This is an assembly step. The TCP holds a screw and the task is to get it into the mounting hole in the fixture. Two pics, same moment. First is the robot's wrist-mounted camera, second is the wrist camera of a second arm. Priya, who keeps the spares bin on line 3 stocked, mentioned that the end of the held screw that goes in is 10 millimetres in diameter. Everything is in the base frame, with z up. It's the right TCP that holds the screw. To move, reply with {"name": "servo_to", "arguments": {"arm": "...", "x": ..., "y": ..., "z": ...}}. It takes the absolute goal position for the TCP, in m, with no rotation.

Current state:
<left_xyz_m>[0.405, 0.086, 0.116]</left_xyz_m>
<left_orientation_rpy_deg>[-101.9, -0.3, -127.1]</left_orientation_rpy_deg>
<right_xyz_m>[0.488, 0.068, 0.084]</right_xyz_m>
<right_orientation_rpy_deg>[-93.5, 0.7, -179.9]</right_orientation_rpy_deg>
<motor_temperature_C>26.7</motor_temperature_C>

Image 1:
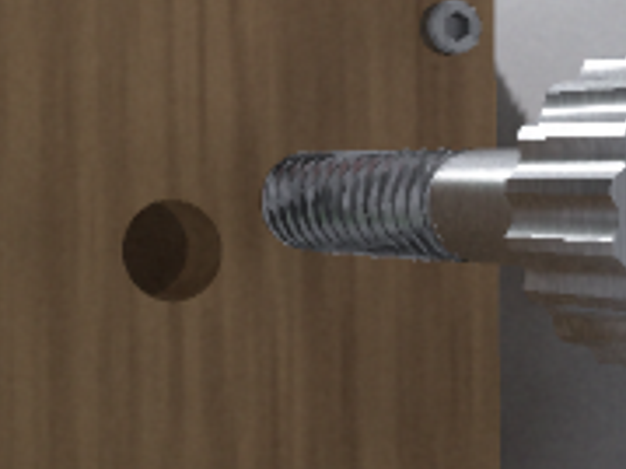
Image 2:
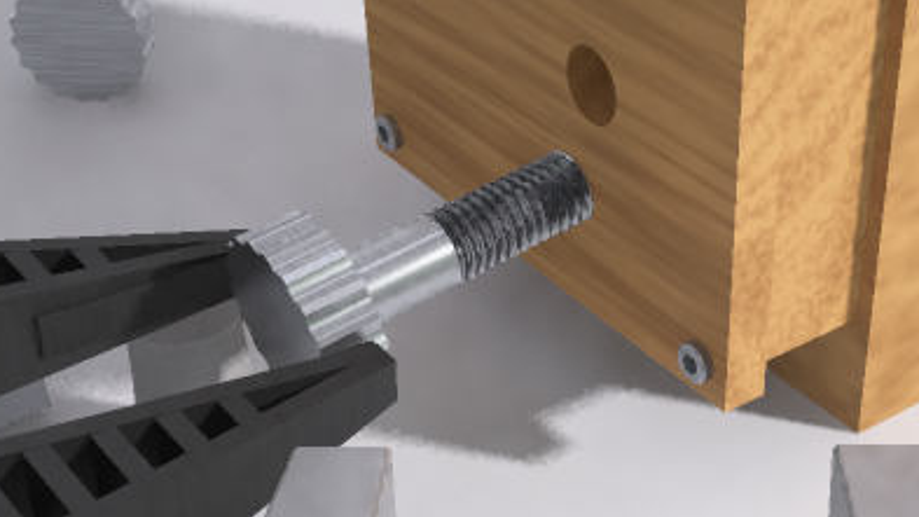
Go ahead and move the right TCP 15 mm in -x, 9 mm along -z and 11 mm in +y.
{"name": "servo_to", "arguments": {"arm": "right", "x": 0.473, "y": 0.079, "z": 0.075}}
